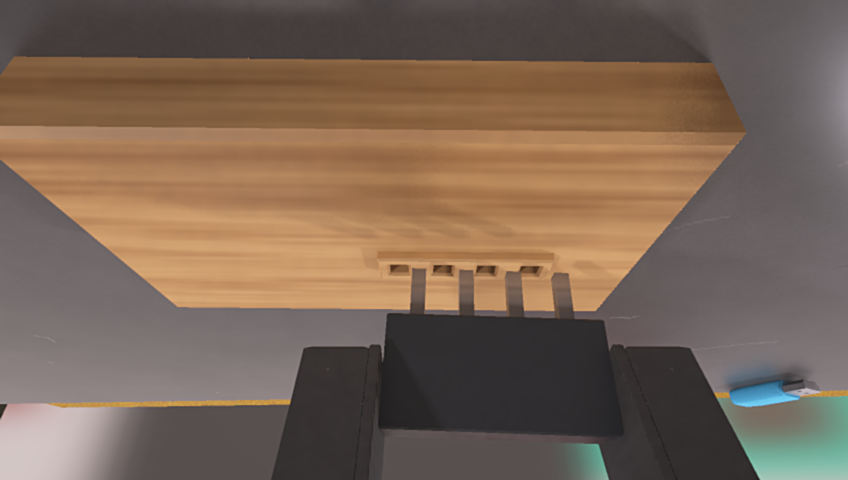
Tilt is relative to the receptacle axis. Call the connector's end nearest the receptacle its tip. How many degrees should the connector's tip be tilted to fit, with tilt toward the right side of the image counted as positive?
-1.6°

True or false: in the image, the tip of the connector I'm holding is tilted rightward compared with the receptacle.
True

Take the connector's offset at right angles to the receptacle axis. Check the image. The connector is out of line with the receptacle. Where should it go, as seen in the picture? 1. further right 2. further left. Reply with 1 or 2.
2

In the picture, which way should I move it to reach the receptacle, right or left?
left

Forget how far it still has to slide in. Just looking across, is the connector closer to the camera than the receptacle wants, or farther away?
closer
